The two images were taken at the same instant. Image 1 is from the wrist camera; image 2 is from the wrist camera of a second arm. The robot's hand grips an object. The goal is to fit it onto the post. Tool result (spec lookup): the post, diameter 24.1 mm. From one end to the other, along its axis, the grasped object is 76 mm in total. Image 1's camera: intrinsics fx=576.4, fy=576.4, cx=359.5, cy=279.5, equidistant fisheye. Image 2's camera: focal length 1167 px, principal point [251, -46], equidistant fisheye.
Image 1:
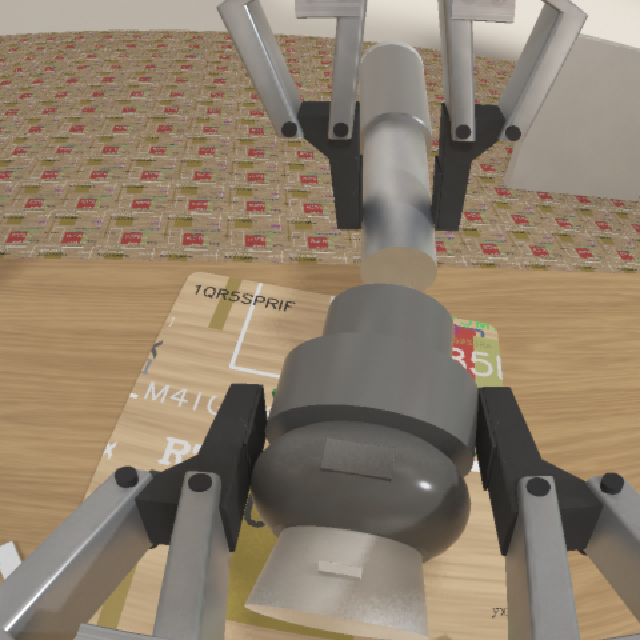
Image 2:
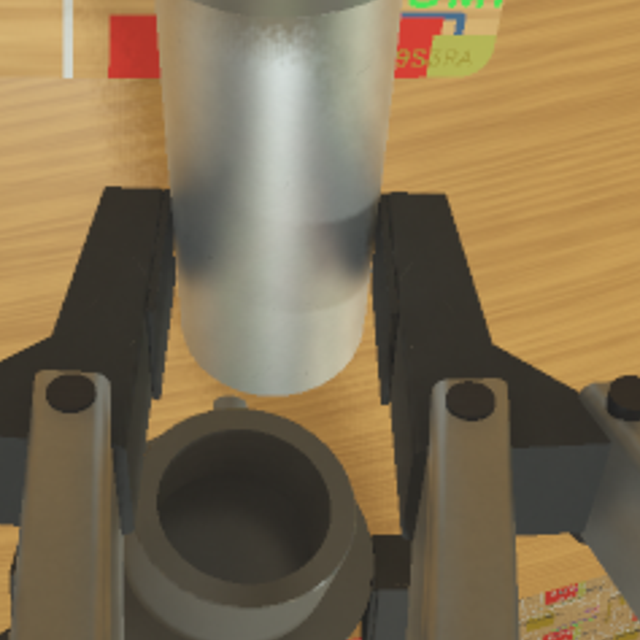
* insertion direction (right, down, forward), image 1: [0.02, -0.77, 0.64]
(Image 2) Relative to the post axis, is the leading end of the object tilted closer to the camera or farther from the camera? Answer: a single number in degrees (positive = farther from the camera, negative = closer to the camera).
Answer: 0
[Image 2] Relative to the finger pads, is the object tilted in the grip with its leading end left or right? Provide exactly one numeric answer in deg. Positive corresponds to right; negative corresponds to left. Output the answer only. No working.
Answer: 8
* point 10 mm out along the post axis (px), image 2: [271, 357]
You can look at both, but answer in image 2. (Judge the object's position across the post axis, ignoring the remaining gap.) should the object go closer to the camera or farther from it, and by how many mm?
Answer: farther from the camera, 14.0 mm
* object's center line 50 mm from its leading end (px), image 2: [206, 610]
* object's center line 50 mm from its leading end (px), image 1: [358, 508]
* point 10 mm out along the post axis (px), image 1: [399, 298]
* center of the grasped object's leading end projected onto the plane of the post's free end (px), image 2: [243, 409]
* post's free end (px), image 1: [398, 273]
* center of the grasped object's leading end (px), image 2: [244, 504]
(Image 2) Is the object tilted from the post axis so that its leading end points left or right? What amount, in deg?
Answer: right, 8°
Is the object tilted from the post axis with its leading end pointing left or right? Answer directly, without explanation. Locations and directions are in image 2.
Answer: right
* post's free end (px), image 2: [272, 318]
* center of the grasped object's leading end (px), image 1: [390, 323]
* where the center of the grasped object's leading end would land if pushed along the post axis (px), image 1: [389, 241]
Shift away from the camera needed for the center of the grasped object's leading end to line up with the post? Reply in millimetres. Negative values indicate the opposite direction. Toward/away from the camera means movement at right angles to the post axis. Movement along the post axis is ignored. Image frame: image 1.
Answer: 14.2
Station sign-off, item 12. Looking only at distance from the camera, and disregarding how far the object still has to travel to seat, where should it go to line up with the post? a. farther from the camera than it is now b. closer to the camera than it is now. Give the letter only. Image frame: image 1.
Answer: a
